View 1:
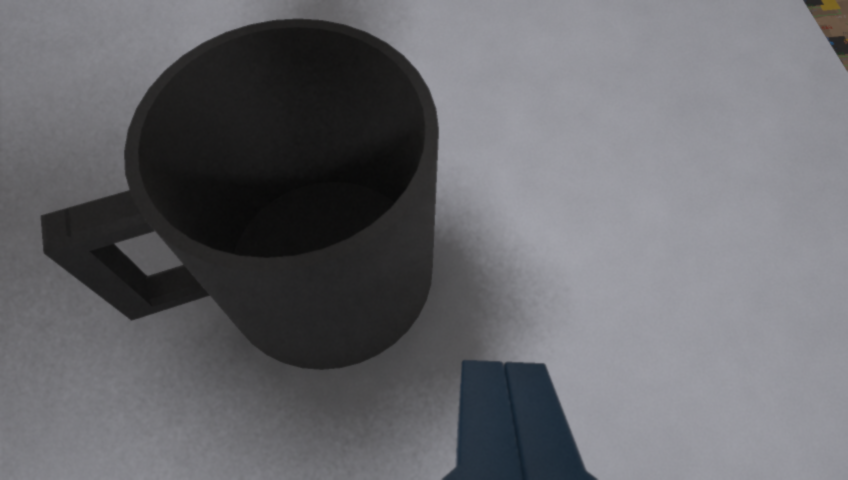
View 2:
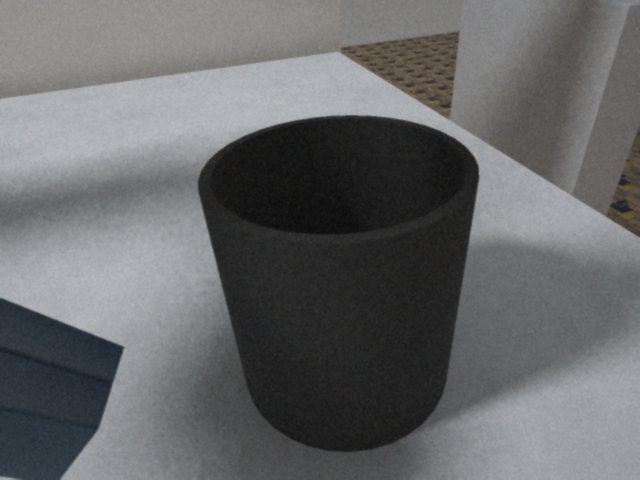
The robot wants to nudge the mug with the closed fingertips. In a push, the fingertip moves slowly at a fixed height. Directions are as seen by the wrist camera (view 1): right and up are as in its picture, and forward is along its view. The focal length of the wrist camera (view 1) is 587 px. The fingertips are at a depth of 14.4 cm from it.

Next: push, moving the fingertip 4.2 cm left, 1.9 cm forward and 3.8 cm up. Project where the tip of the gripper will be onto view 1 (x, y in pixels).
(341, 244)

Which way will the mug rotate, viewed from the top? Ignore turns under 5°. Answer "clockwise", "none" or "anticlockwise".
none

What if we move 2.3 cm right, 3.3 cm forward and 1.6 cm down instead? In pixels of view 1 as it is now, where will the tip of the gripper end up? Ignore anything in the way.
(563, 423)

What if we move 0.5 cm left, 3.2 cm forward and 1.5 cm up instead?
(470, 321)

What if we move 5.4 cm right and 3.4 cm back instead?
(814, 448)

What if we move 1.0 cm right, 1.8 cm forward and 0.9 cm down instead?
(528, 414)

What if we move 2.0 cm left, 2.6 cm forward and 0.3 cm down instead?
(419, 386)

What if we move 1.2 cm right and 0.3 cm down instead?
(549, 413)

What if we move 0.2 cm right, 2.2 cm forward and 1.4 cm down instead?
(497, 427)
